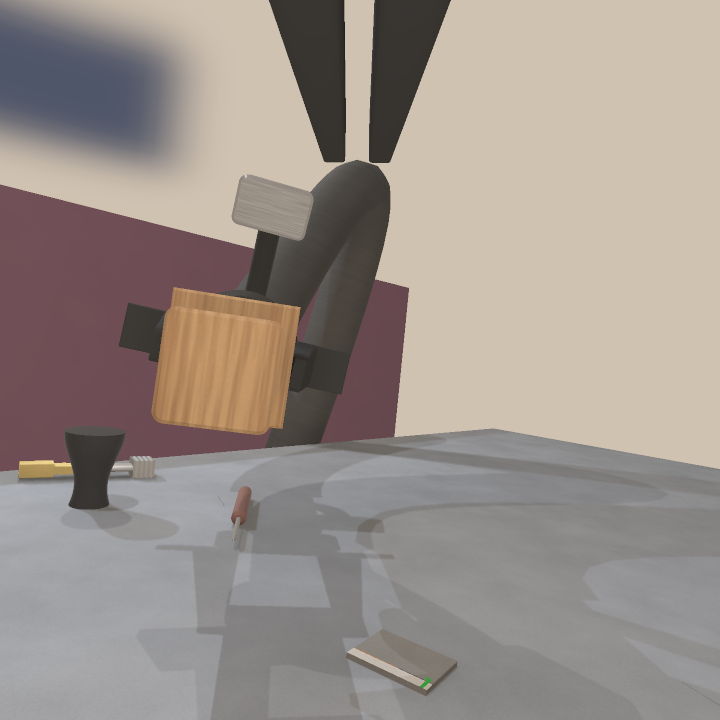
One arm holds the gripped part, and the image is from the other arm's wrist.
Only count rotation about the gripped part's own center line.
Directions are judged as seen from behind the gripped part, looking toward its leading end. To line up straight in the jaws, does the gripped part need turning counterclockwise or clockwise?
Counterclockwise
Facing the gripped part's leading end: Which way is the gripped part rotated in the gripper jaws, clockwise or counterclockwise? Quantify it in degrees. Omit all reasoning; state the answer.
Counterclockwise, 4°
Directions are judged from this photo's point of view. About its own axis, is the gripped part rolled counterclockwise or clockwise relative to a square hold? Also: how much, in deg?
Counterclockwise, 4°
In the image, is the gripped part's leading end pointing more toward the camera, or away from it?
Toward
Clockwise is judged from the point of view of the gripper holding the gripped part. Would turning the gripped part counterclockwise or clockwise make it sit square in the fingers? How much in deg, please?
Counterclockwise, 4°
